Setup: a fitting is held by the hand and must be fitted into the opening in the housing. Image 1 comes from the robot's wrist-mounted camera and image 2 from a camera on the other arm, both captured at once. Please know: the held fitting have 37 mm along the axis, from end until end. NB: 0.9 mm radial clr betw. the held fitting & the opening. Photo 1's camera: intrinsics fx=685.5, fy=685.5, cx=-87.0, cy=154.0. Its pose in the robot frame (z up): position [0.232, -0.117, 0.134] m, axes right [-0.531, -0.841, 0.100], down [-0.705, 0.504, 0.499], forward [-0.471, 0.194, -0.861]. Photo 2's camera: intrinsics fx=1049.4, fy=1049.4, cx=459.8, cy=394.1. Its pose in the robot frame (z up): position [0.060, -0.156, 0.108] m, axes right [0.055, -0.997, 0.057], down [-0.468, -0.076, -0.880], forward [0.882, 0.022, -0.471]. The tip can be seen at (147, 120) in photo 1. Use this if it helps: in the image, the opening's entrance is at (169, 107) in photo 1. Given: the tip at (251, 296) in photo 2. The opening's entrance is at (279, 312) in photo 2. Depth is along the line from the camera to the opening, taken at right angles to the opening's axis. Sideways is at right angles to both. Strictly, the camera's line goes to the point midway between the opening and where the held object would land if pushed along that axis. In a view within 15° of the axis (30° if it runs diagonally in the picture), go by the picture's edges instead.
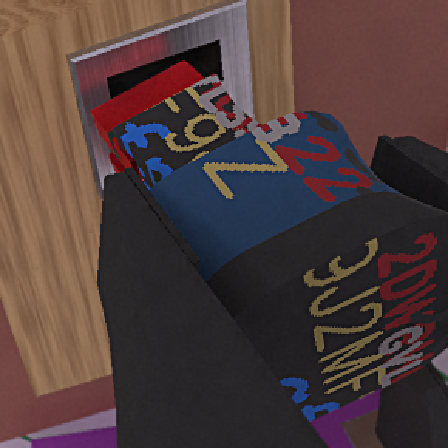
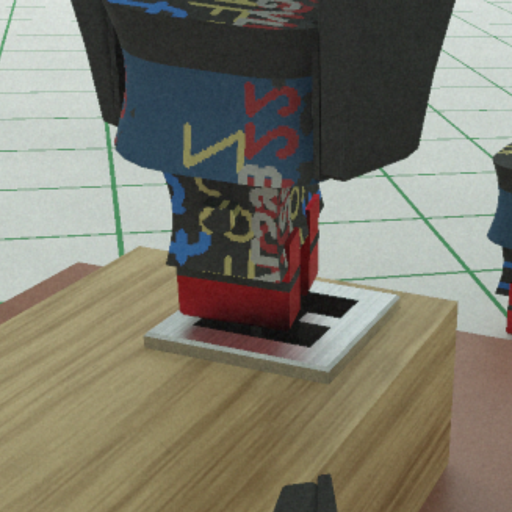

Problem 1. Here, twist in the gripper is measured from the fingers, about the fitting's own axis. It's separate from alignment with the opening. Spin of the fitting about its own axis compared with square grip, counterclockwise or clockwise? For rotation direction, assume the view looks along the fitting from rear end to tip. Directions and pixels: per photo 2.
counterclockwise
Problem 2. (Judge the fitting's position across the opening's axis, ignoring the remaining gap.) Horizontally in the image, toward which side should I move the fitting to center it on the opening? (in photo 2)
The right.
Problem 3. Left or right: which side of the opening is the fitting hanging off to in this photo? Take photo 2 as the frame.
left
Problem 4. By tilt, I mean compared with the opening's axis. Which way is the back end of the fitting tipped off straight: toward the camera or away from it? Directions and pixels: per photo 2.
The back end is tipped toward the camera.
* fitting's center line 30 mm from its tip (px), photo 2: (244, 49)
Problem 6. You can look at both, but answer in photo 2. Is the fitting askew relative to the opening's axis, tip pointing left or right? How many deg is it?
left, 1°
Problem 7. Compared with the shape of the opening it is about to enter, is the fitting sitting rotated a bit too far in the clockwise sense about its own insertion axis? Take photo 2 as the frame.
No
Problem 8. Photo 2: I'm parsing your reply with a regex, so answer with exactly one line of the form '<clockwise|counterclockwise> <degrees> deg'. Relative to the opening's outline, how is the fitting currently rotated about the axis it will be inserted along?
counterclockwise 10 deg
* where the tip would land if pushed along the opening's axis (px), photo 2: (252, 306)
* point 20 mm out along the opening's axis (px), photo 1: (248, 189)
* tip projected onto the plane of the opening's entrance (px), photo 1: (143, 115)
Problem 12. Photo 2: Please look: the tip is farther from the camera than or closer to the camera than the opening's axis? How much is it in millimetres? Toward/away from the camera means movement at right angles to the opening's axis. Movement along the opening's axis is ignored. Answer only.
farther, 2 mm
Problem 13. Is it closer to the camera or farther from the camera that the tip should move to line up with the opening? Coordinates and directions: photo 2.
closer
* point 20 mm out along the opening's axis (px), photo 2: (274, 147)
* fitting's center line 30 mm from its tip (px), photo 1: (296, 284)
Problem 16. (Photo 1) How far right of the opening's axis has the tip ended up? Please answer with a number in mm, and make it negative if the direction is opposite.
-3
